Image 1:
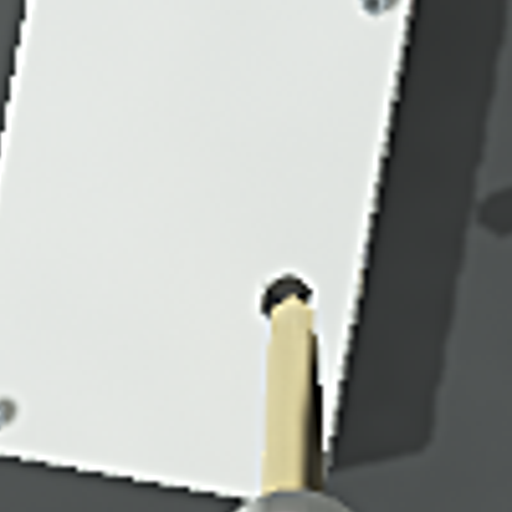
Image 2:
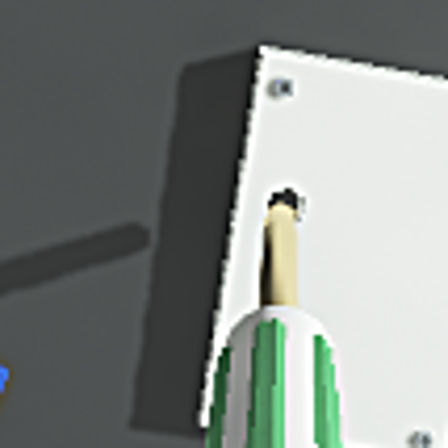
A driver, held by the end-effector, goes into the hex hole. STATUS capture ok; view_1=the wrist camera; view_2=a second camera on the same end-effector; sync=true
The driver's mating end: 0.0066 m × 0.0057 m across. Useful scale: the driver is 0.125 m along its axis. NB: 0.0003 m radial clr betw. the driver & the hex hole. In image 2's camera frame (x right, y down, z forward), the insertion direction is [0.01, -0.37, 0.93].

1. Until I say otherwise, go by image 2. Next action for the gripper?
Tilt the driver's tail end 5° toward the top of the picture, pivoting on its tip. Twist it 10° clockwise, as seen from its tail end. Shift the driver 0.7 mm right and 0.6 mm toward the top of the picture. Then push it straight in.
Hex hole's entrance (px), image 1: [288, 301]
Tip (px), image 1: [293, 320]
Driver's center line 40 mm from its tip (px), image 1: [293, 459]
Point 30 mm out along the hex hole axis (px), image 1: [284, 414]
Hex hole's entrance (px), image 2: [284, 207]
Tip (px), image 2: [280, 218]
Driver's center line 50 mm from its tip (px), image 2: [278, 320]
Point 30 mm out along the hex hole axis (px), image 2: [285, 245]
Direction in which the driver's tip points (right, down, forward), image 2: [0.02, -0.45, 0.89]
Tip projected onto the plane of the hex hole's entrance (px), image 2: [280, 210]
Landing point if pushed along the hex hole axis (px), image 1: [293, 296]
